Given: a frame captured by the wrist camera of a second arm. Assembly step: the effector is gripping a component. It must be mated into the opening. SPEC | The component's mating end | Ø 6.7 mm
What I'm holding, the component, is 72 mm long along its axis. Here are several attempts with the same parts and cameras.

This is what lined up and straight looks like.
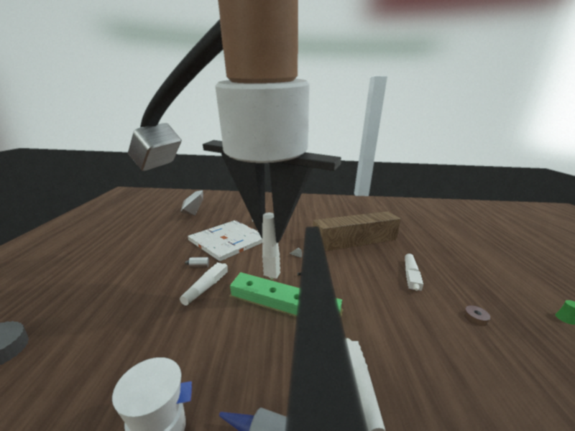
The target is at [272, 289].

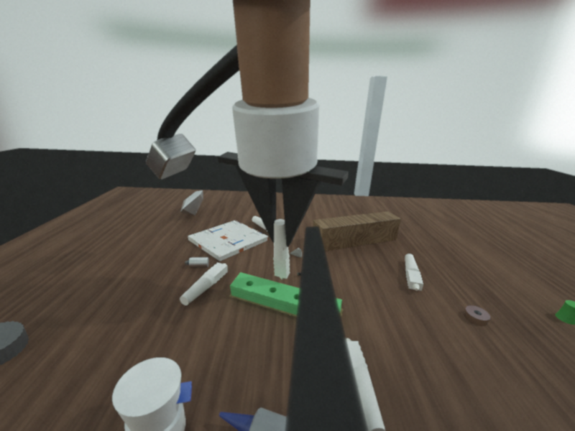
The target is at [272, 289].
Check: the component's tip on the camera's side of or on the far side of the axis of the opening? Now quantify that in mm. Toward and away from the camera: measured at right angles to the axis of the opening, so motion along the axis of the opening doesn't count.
far side, 15.3 mm
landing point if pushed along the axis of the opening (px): [282, 278]
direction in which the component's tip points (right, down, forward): [0.02, 0.84, 0.53]

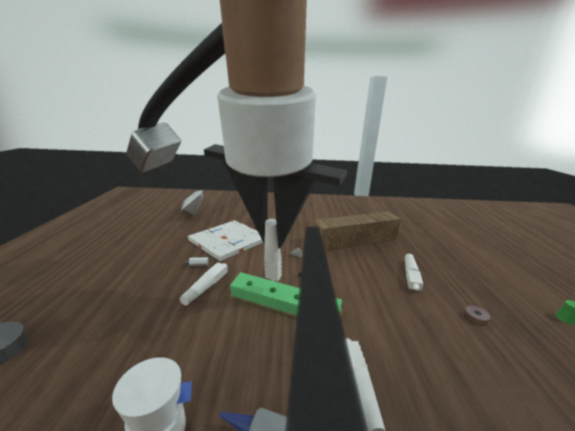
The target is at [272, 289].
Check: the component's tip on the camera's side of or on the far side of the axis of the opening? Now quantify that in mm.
far side, 1.6 mm
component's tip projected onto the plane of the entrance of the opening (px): [274, 288]
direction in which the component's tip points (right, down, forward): [0.00, 0.82, 0.57]

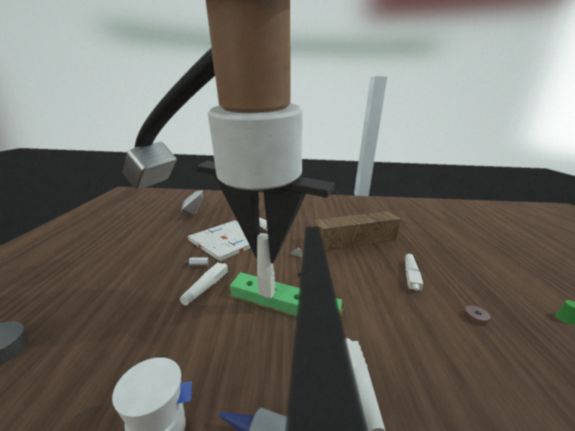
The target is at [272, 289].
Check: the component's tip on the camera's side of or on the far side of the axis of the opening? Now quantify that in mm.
camera's side, 9.5 mm
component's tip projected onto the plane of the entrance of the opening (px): [267, 297]
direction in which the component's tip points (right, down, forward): [0.01, 0.87, 0.49]

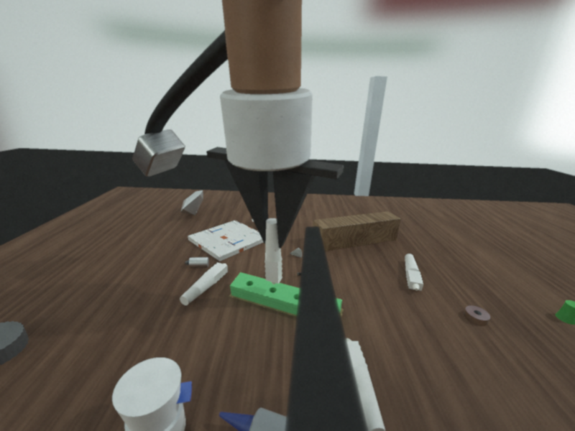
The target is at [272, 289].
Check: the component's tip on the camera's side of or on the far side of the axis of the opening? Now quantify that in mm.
camera's side, 0.9 mm
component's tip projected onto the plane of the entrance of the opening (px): [274, 290]
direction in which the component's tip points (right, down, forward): [0.00, 0.88, 0.48]

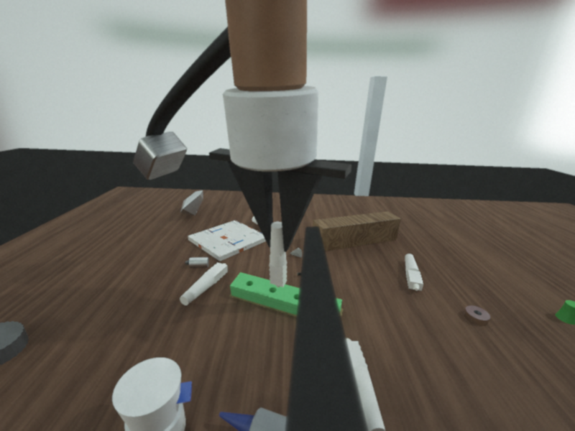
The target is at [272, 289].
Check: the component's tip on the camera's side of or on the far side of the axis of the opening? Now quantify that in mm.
camera's side, 7.1 mm
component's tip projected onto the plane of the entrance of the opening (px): [278, 294]
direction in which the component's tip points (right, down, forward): [-0.01, 0.85, 0.52]

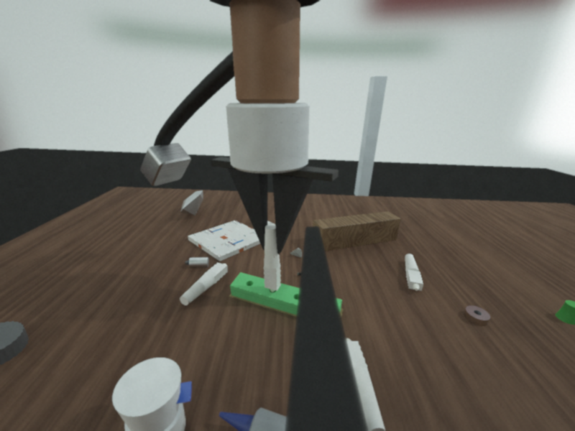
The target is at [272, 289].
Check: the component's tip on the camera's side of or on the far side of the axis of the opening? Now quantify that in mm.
camera's side, 1.9 mm
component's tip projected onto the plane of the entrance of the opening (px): [272, 291]
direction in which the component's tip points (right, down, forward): [0.00, 0.92, 0.40]

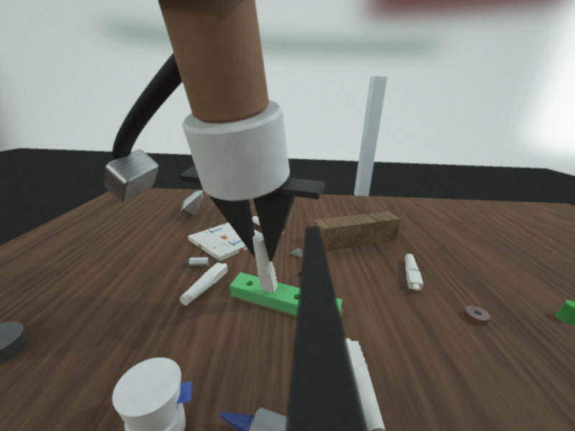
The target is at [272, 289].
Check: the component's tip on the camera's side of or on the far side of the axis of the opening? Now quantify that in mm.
camera's side, 3.3 mm
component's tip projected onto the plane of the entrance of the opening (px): [270, 292]
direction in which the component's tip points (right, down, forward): [0.10, 0.80, 0.60]
